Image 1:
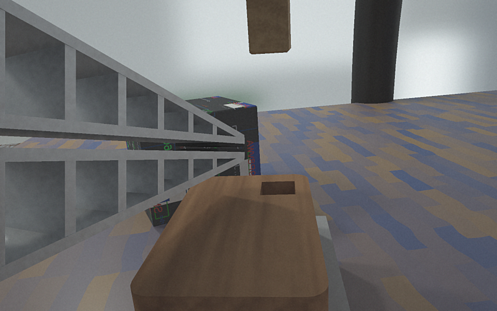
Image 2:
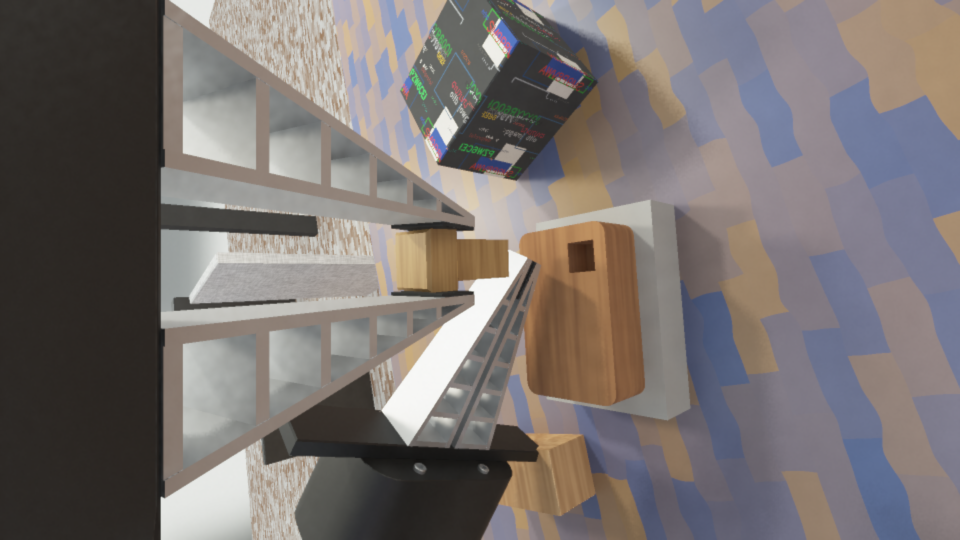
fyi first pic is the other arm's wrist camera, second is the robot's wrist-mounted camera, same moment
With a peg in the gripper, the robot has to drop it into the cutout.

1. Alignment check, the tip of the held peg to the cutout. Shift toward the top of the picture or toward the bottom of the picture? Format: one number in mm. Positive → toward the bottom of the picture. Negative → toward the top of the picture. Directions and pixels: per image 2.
-1.7
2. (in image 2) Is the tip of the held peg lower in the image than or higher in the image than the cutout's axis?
lower
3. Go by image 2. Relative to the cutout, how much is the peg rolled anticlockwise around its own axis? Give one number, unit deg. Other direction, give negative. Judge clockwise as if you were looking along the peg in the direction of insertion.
-5
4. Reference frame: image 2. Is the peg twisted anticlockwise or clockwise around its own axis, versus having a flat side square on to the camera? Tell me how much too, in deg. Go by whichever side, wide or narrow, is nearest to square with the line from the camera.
0°
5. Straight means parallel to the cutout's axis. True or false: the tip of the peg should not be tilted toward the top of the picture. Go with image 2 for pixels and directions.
True
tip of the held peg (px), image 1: (271, 52)
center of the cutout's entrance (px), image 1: (278, 187)
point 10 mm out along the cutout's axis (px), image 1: (276, 162)
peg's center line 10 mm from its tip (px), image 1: (269, 19)
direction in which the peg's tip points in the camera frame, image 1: [0.07, 0.94, 0.33]
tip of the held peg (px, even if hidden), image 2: (496, 258)
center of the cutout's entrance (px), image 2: (580, 256)
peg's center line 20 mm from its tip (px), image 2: (450, 260)
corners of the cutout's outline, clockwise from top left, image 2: (567, 243), (593, 239), (595, 270), (569, 273)
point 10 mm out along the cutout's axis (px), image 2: (566, 256)
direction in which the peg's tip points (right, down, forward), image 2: [0.74, -0.04, 0.68]
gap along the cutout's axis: 48.2 mm
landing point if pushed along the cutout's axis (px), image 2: (580, 260)
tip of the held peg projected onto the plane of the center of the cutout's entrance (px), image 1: (276, 189)
